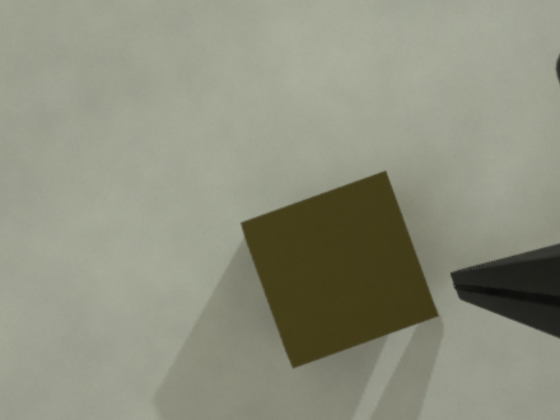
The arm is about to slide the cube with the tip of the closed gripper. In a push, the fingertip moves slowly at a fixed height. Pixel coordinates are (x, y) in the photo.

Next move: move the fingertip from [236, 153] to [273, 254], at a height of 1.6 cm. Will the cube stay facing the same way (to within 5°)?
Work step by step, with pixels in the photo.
In the photo, it goes mostly down.
The center of mass is at [329, 271].
The push's line passes left of the center of mass.
Pushing down, left of the center of mass, turns it counterclockwise.
Answer: No.
